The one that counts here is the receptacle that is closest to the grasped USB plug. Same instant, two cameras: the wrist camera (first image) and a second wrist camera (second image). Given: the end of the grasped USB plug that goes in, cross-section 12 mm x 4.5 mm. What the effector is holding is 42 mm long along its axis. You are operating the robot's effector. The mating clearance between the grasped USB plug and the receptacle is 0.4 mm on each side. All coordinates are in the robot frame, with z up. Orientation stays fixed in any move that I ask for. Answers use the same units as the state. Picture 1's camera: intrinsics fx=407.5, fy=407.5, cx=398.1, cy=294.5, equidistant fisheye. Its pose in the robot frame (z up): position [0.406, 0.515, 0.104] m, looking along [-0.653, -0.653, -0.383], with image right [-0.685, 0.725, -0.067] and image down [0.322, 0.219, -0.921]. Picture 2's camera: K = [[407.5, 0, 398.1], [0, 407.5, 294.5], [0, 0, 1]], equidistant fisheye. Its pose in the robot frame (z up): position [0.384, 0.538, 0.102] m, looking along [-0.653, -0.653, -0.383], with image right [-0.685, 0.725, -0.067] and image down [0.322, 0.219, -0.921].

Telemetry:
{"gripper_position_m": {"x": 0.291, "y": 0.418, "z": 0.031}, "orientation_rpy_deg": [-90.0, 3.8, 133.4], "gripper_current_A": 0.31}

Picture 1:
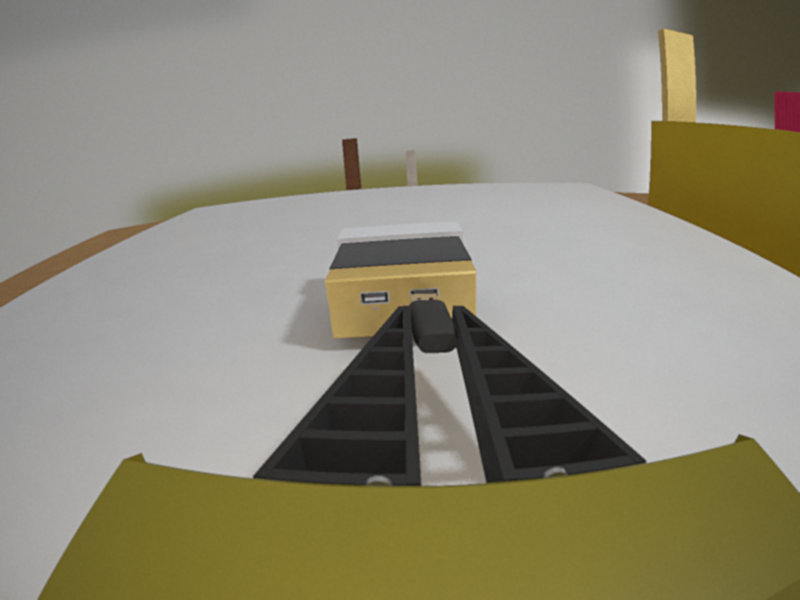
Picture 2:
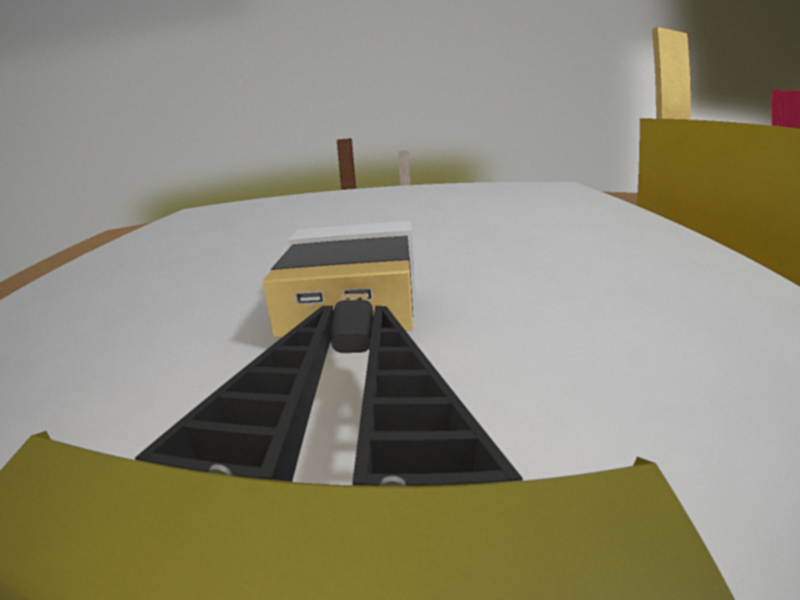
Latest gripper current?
0.31 A

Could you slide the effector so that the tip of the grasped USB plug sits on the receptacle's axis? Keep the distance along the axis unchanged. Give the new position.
{"x": 0.290, "y": 0.419, "z": 0.030}
